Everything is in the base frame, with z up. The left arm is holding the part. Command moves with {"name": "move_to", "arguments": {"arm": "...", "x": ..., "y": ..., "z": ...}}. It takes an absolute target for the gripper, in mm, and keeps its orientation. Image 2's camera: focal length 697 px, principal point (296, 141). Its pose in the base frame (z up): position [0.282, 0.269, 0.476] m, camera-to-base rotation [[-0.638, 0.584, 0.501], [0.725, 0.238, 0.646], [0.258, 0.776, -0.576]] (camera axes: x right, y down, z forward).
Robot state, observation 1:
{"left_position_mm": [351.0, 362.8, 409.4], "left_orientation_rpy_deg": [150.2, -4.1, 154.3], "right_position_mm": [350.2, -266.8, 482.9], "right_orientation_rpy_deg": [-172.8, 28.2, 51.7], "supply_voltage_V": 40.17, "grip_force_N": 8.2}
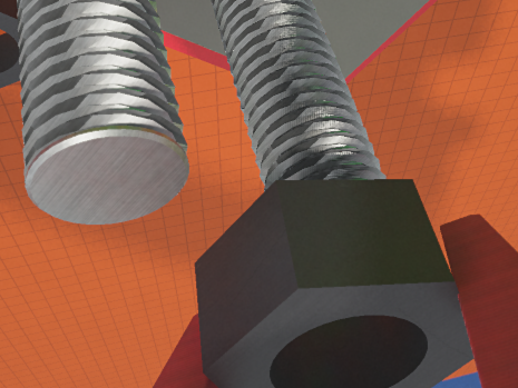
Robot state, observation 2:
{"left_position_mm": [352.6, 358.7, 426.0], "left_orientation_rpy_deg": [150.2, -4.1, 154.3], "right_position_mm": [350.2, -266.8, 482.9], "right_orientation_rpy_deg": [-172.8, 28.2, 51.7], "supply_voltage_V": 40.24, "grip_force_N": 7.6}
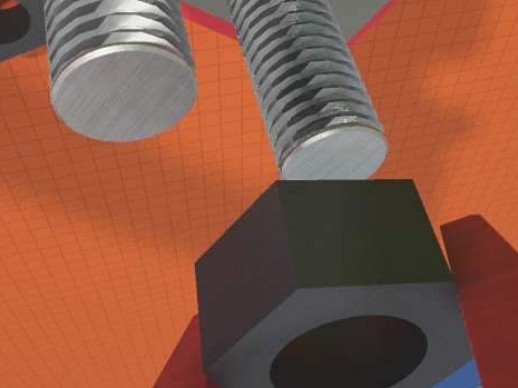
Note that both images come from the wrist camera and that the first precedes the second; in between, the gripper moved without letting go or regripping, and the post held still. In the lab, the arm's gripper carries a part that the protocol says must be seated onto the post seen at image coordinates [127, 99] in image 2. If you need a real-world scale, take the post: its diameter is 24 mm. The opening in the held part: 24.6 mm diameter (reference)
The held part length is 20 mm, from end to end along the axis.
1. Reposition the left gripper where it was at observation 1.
{"name": "move_to", "arguments": {"arm": "left", "x": 351.0, "y": 362.8, "z": 409.4}}

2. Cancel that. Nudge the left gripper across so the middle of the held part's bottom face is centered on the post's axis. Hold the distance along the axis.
{"name": "move_to", "arguments": {"arm": "left", "x": 352.9, "y": 323.7, "z": 426.0}}
